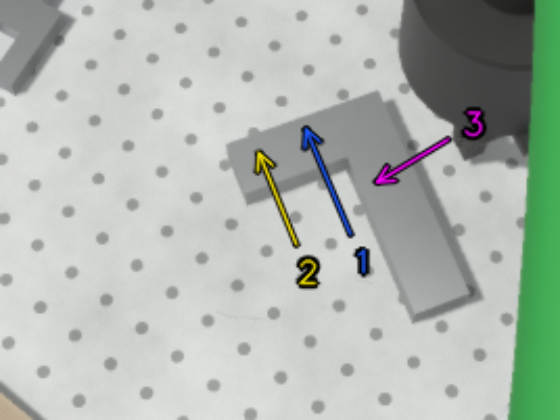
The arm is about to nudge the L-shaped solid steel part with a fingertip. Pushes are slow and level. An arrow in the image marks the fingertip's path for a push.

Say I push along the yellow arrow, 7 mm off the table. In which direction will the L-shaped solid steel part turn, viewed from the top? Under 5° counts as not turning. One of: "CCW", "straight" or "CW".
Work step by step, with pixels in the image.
The push goes from (296, 245) to (259, 153).
In the image, it goes mostly up.
The center of mass is at (360, 189).
The push's line passes left of the center of mass.
Pushing up, left of the center of mass, turns it clockwise.
Answer: CW
